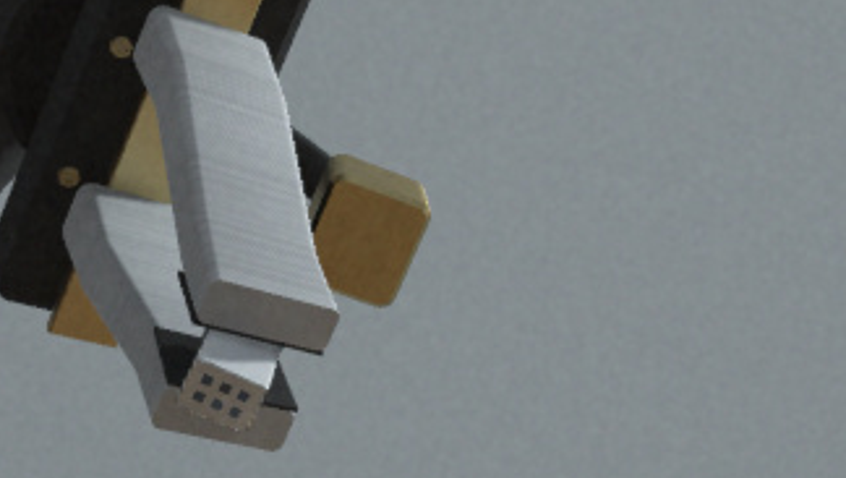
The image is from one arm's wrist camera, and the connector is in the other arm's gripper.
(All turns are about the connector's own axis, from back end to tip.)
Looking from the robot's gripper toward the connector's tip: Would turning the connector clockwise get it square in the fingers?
yes

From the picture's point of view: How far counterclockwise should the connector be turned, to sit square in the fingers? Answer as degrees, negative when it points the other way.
3
